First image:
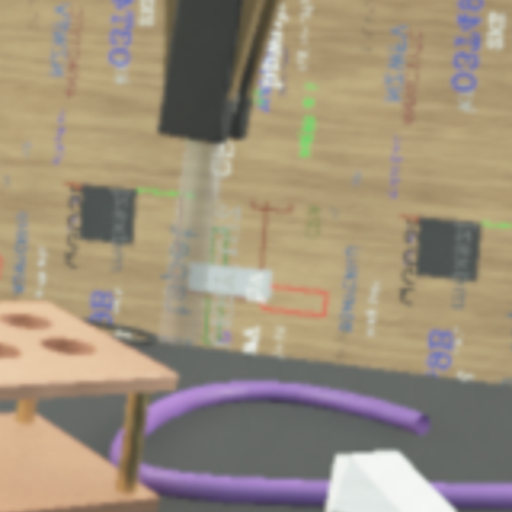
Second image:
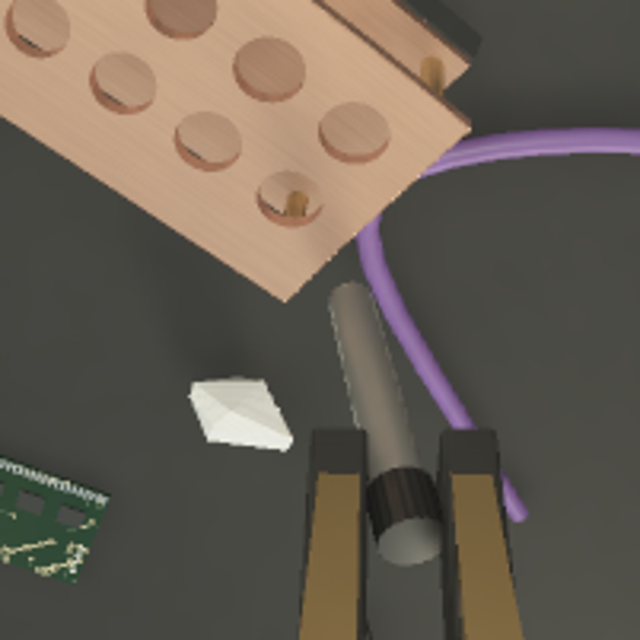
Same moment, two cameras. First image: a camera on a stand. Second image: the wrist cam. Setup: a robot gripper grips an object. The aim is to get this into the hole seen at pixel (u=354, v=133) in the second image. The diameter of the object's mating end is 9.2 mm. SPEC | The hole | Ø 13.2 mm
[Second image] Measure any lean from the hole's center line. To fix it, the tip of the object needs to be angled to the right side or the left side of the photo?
It needs to be angled to the right side.
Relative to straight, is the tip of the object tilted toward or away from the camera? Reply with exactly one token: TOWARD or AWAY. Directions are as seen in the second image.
AWAY
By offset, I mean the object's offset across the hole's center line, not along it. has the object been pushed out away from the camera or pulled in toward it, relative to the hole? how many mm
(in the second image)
pushed out away from the camera, 37.1 mm
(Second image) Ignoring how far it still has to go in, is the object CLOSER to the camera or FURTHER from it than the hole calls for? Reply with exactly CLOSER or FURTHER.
FURTHER
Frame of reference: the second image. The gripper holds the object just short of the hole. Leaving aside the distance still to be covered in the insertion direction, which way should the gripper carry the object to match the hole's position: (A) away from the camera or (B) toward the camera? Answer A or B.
B
